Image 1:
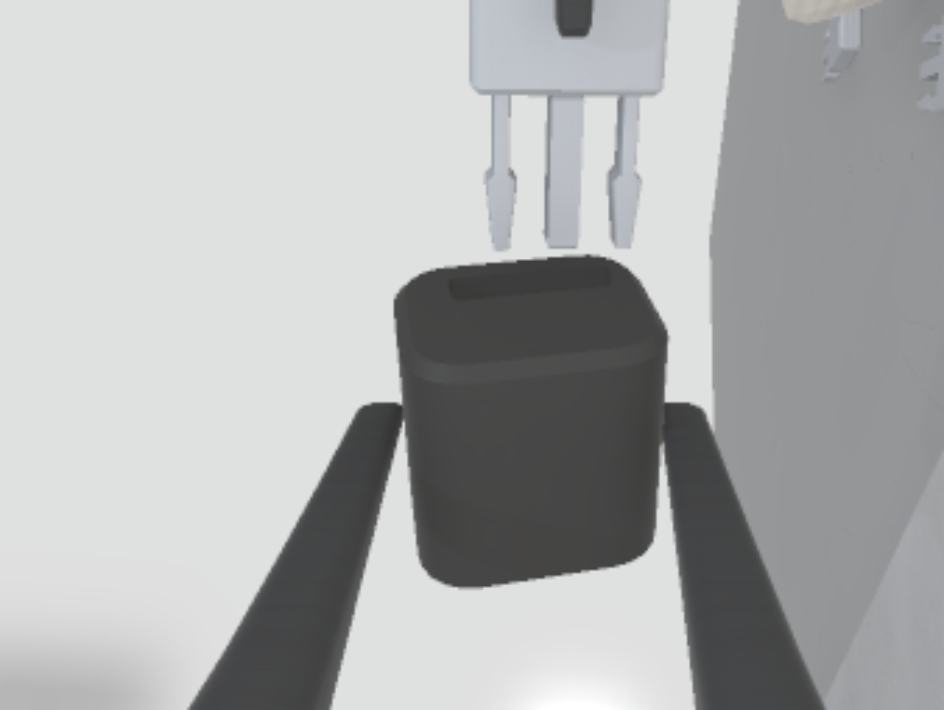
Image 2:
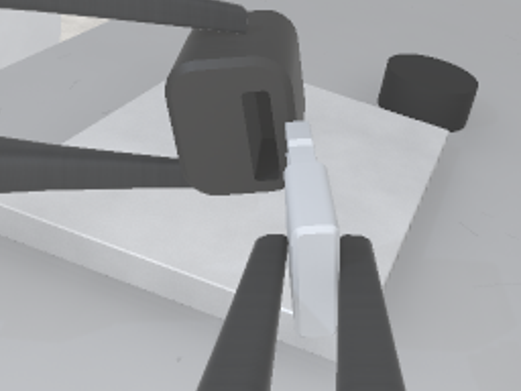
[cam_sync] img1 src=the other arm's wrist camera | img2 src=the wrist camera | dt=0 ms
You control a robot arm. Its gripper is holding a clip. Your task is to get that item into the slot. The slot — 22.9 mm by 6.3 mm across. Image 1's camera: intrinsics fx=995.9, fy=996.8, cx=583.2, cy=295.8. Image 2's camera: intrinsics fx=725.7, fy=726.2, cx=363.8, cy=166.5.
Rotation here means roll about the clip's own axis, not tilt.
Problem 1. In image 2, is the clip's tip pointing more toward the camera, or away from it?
away
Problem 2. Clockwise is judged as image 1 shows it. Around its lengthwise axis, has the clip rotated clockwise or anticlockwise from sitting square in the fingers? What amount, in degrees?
0°
